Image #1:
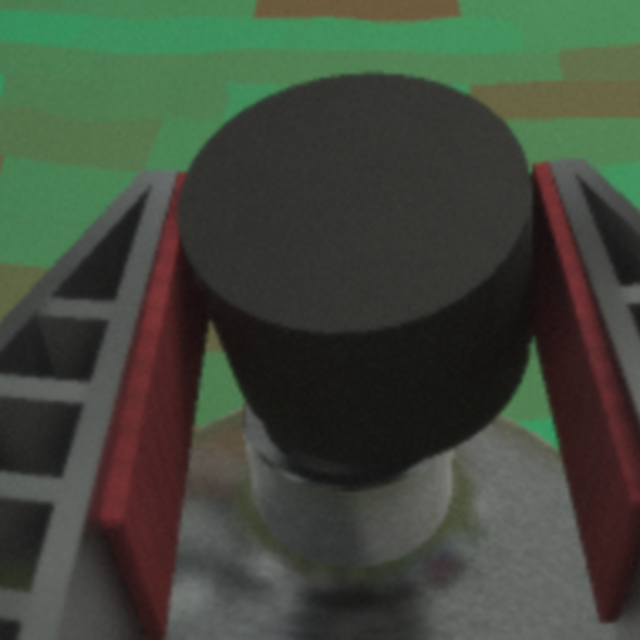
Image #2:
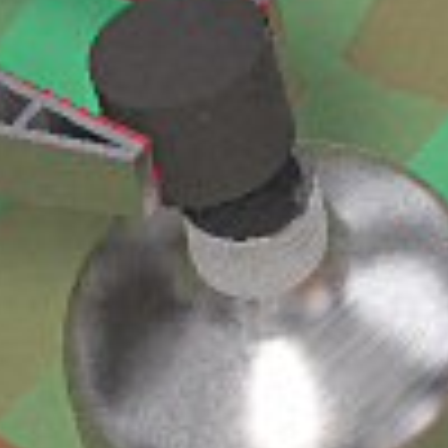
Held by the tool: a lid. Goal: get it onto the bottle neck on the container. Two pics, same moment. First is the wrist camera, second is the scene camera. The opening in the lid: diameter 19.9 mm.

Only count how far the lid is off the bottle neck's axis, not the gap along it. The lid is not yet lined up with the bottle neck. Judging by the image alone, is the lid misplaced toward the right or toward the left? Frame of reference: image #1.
Toward the right
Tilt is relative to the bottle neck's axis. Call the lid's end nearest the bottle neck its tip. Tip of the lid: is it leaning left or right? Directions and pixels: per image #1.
Right.
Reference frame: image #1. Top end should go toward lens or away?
away
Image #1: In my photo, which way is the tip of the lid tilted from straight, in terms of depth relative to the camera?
Away from the camera
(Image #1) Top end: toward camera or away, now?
toward
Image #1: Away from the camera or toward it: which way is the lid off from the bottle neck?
toward
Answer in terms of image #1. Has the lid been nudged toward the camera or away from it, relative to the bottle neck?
Toward it
